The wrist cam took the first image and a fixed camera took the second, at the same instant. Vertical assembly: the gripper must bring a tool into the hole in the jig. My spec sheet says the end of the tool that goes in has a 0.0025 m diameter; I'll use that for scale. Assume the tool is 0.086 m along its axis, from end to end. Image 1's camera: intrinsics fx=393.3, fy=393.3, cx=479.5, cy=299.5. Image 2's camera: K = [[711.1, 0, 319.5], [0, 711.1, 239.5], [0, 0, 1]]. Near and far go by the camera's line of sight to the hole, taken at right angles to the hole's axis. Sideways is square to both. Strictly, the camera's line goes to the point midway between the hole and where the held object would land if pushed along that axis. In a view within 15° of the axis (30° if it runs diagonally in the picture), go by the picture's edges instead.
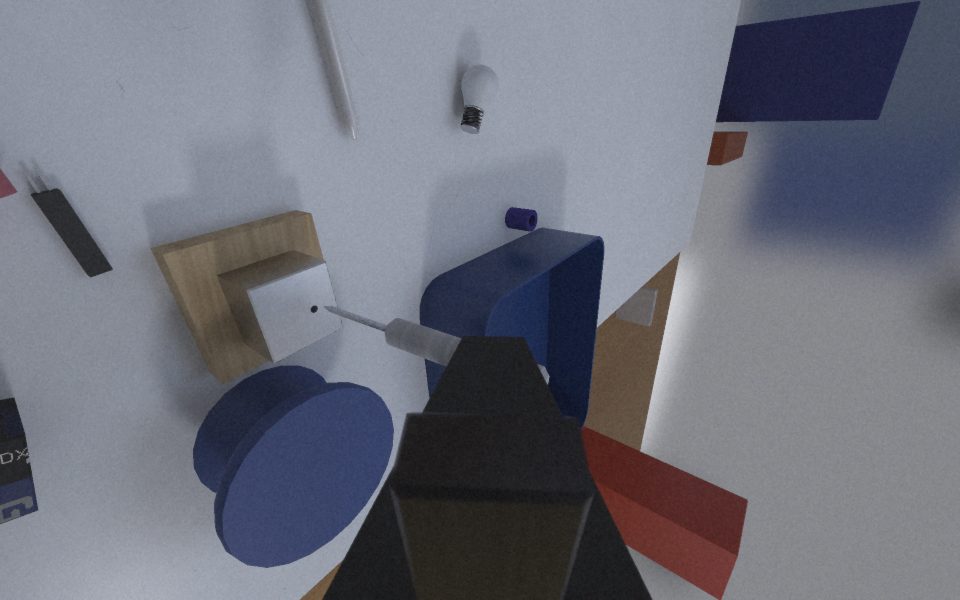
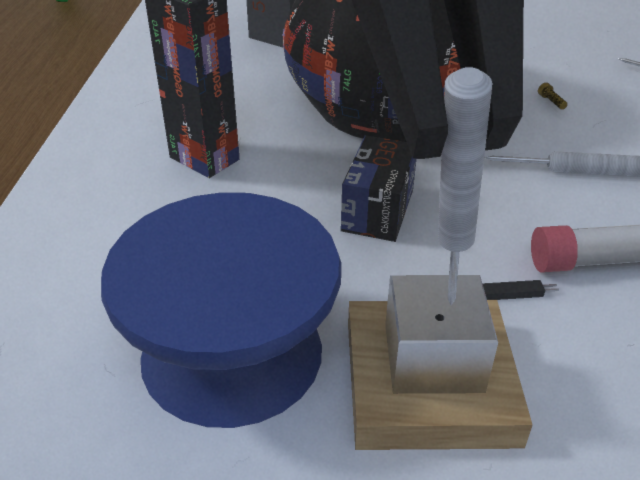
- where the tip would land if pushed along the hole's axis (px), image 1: [314, 302]
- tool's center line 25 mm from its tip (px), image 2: [454, 254]
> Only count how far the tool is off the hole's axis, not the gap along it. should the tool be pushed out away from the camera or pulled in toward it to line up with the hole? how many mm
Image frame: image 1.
pushed out away from the camera, 1 mm
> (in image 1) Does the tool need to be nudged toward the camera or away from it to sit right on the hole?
Away from it
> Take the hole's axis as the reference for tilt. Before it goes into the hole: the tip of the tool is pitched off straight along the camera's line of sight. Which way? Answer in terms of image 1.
Toward the lens
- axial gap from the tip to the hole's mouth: 6 mm
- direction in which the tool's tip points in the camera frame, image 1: [-0.89, -0.25, 0.38]
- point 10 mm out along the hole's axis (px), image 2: [443, 294]
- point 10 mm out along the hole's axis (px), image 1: [329, 316]
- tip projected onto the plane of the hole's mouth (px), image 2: [448, 319]
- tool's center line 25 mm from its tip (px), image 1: [377, 325]
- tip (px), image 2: [451, 304]
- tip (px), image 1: [323, 306]
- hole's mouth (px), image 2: [439, 317]
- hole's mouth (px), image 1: [314, 309]
